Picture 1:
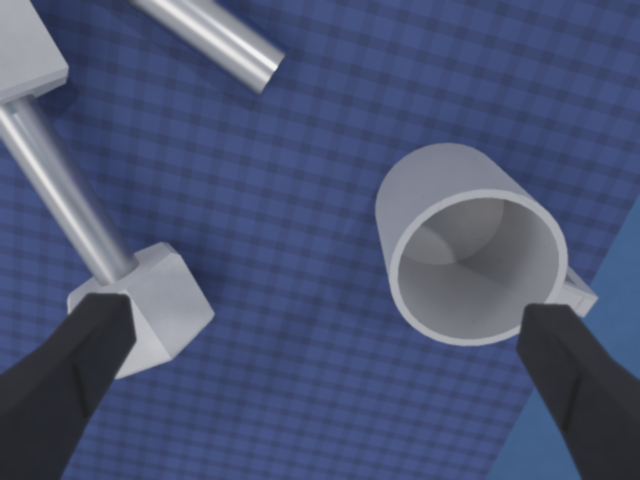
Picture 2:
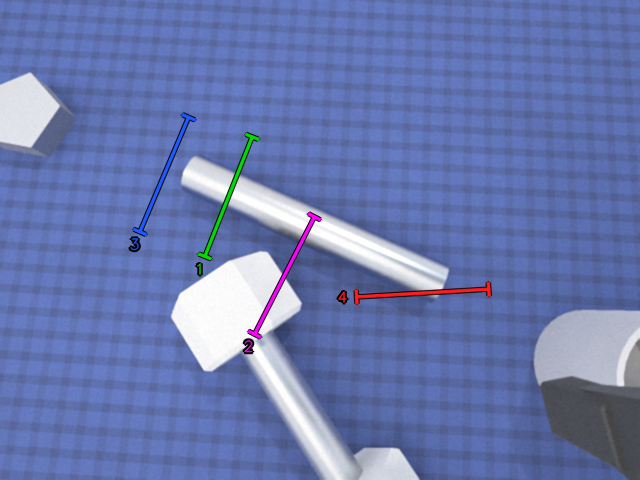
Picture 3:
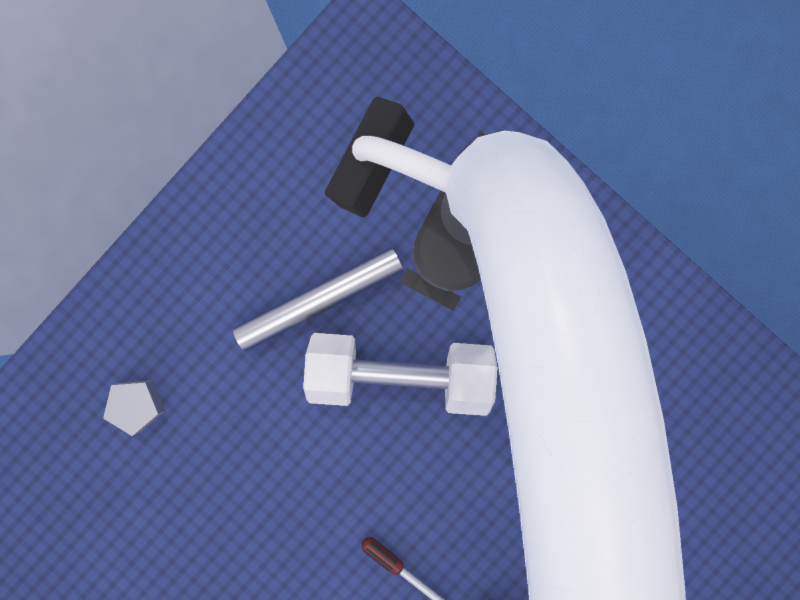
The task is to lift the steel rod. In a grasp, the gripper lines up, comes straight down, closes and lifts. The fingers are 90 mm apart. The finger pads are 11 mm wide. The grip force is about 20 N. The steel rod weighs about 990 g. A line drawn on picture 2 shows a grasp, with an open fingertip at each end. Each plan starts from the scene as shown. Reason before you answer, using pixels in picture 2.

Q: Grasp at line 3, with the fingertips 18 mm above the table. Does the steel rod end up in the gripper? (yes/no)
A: Open fingertips: (139, 231) and (188, 117)
Way in: clear.
Between the pads: nothing. They close 11 mm to the side of it.
Answer: no

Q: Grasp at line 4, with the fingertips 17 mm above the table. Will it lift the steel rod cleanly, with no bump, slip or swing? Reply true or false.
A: Open fingertips: (356, 296) and (488, 289)
Way in: clear.
The fingers overlap it by 12 mm from their tips.
They meet a corner or a slope.
That's too steep for friction to hold.
Answer: false
